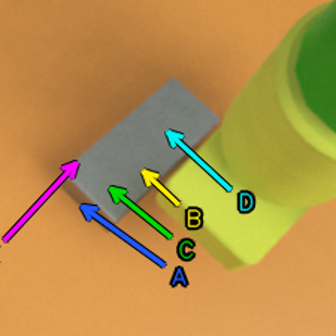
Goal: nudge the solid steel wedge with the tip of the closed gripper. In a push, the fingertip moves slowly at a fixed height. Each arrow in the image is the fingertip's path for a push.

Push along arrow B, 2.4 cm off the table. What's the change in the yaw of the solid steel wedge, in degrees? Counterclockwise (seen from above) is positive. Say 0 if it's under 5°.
0
